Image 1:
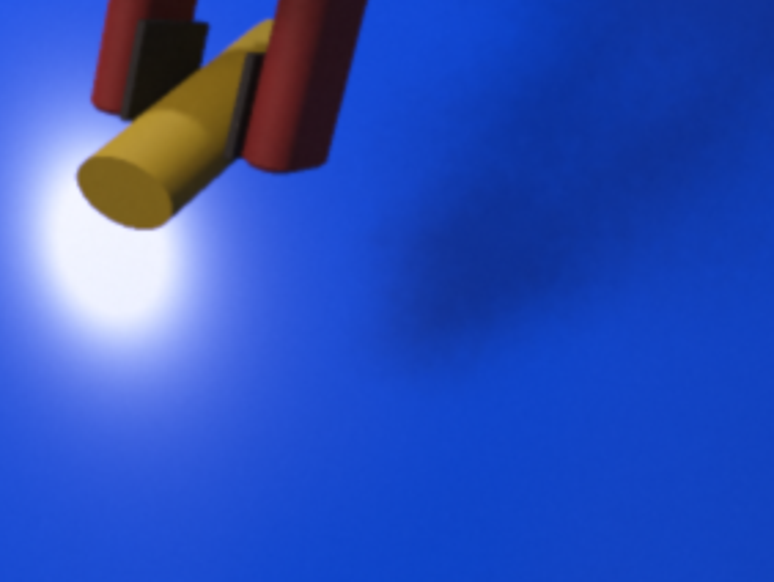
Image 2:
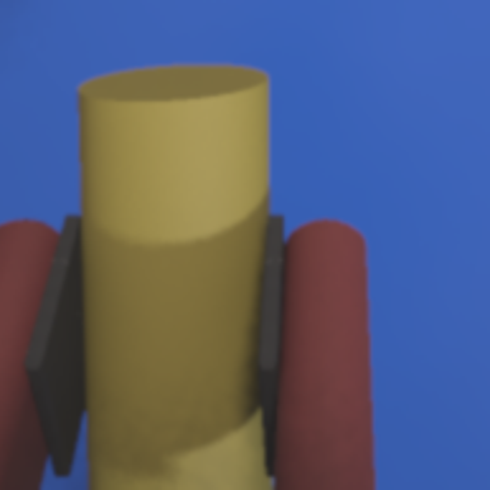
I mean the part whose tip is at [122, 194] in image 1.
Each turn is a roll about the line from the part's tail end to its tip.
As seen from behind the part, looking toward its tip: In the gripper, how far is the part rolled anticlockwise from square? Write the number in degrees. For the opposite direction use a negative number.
-15.1
